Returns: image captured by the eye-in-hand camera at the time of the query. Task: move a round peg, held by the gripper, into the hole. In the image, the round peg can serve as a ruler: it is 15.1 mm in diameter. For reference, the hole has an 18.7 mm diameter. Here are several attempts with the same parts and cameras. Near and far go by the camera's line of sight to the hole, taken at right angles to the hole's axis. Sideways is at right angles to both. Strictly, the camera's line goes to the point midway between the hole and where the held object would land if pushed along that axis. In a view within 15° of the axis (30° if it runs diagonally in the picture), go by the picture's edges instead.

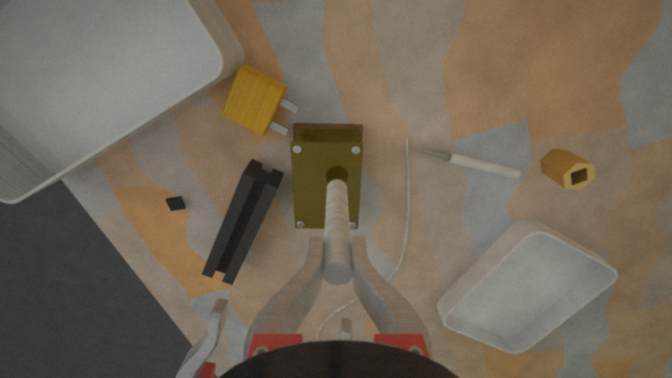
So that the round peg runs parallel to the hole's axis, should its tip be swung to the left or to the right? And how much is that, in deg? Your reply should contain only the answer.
0°

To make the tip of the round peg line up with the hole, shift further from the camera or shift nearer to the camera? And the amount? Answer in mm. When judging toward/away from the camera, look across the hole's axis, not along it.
0 mm

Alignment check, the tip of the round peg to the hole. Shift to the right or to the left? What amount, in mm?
0 mm

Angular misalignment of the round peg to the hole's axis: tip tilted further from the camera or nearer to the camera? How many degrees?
0°
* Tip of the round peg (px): (337, 188)
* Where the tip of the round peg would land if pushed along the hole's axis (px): (336, 176)

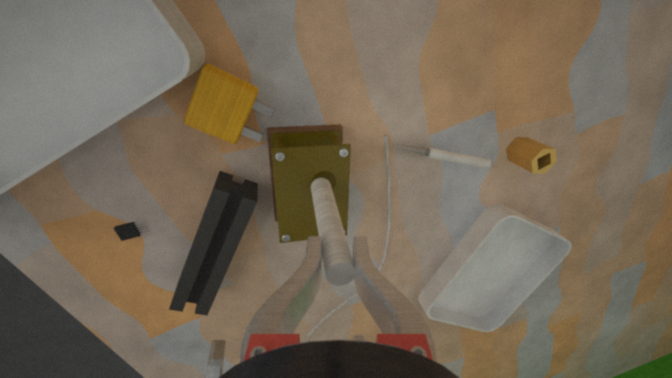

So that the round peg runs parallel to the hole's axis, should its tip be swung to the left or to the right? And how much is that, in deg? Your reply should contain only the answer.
4° left

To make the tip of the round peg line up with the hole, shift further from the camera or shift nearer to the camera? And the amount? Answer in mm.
1 mm nearer

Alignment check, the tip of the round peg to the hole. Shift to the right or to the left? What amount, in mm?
4 mm right

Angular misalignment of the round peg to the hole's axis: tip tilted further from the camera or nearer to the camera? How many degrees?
0°
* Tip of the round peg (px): (320, 186)
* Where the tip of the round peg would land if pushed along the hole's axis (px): (320, 185)

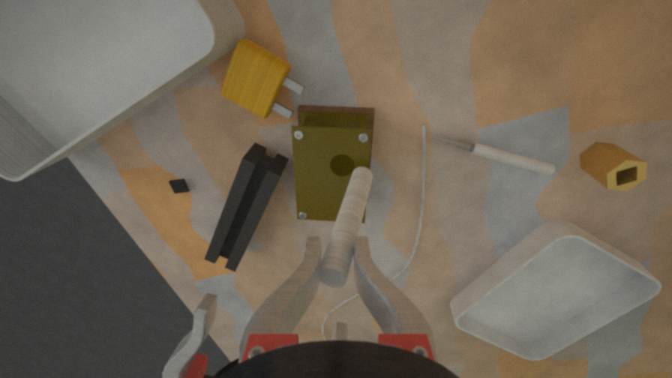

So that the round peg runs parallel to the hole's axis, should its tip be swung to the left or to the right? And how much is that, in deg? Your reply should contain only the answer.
8° left

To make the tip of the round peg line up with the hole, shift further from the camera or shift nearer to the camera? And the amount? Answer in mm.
3 mm nearer

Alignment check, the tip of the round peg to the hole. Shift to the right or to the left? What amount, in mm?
16 mm left

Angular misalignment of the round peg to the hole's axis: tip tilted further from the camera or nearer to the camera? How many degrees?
7° nearer
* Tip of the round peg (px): (362, 175)
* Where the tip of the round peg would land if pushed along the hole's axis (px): (362, 171)

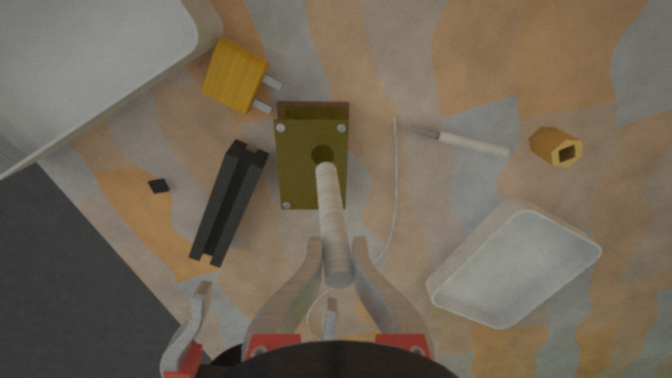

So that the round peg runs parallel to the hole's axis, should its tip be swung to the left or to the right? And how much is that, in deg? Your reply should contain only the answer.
5° right

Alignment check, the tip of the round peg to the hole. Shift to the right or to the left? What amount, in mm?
3 mm left

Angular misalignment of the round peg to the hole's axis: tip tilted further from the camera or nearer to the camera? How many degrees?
10° nearer
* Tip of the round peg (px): (326, 170)
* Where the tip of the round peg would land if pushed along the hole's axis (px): (326, 155)

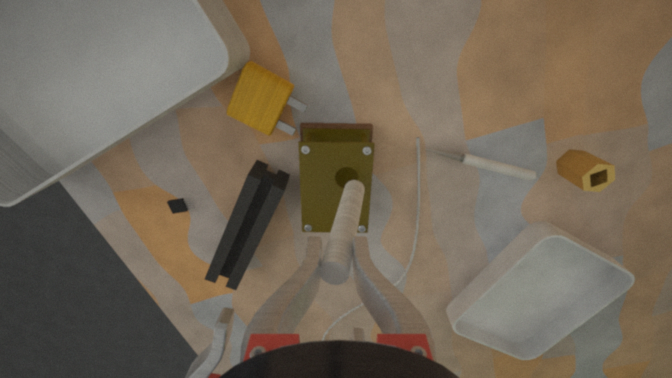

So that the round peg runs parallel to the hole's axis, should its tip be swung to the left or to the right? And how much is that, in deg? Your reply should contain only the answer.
9° left

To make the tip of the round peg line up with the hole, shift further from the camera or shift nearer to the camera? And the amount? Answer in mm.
4 mm nearer

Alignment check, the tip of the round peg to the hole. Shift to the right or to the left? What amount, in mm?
5 mm left

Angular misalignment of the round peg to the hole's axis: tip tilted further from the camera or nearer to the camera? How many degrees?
1° further
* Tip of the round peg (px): (354, 189)
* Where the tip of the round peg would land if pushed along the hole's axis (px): (353, 181)

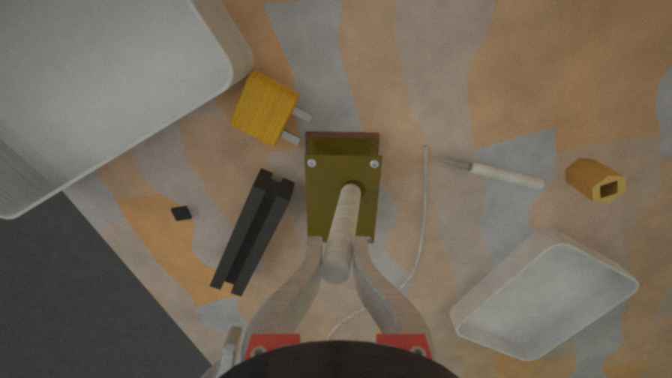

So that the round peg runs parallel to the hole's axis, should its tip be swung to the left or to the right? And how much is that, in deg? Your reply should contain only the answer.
7° left

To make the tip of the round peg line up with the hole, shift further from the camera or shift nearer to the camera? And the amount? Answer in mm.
0 mm

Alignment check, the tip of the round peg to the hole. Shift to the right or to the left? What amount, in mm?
2 mm right

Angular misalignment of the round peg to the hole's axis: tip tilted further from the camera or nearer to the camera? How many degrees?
6° further
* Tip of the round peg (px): (350, 192)
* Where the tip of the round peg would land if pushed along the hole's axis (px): (350, 190)

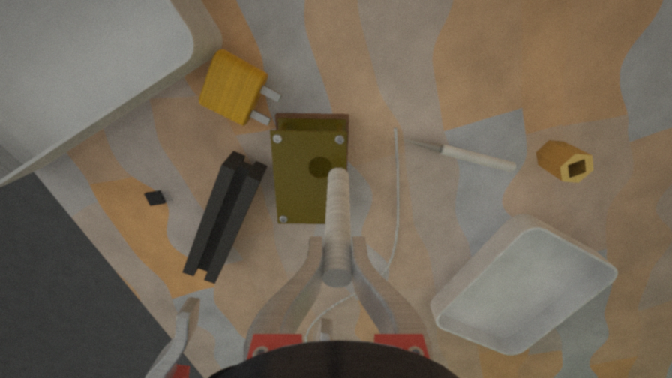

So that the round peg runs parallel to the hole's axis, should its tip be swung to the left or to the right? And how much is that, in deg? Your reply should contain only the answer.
0°

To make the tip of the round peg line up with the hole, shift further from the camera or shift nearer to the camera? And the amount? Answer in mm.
1 mm nearer

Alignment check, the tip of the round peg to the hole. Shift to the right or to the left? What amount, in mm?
14 mm left

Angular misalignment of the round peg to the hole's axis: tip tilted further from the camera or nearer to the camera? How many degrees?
8° nearer
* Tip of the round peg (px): (338, 176)
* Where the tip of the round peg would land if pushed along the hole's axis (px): (338, 169)

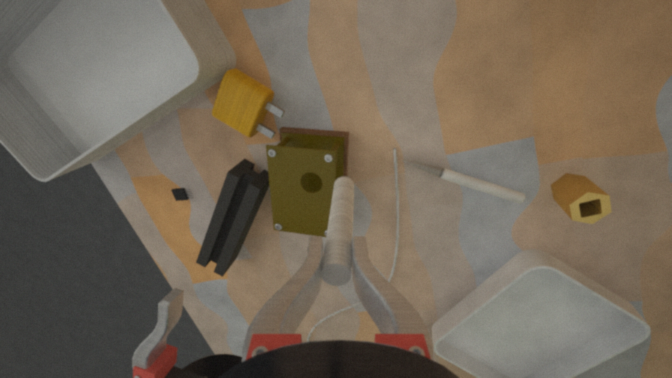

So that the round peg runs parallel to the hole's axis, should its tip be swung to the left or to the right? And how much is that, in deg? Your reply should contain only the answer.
8° right

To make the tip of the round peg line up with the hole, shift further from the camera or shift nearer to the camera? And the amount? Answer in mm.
18 mm further

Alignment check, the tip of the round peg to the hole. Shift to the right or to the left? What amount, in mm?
24 mm left
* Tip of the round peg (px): (344, 185)
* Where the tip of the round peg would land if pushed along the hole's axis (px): (346, 178)
